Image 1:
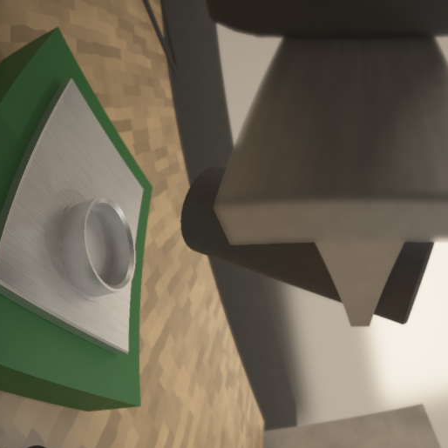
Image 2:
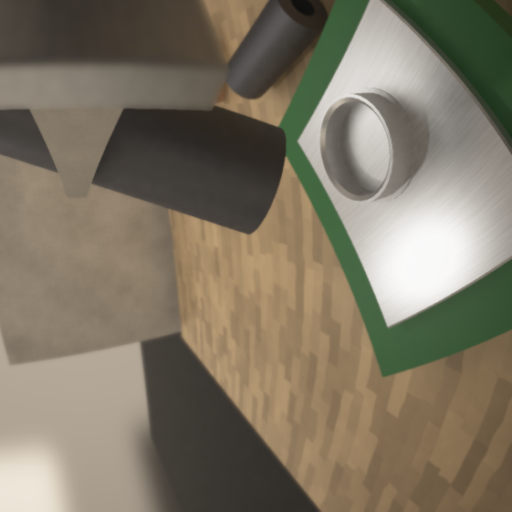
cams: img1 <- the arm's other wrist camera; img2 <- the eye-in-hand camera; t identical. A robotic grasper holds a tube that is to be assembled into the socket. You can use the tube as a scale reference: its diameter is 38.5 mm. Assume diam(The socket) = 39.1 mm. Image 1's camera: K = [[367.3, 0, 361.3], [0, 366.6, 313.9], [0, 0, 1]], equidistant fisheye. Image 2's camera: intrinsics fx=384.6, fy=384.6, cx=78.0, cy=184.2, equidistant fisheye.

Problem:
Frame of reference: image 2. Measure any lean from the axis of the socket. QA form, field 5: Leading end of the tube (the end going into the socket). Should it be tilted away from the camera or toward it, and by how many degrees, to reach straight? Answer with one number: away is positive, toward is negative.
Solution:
15°
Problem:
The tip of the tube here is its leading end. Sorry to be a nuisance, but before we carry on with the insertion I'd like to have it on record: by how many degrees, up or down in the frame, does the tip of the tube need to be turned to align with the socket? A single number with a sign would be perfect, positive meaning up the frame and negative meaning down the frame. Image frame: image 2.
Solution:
+28°
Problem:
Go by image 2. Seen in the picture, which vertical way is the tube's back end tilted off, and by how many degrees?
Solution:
Up, 28°
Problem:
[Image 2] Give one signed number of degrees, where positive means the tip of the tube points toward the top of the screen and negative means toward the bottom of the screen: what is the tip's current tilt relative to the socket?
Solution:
-28
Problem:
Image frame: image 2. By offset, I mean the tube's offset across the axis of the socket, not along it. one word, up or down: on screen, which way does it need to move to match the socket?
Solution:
up
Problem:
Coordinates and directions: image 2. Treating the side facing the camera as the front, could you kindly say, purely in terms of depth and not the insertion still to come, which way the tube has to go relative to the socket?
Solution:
Toward the back
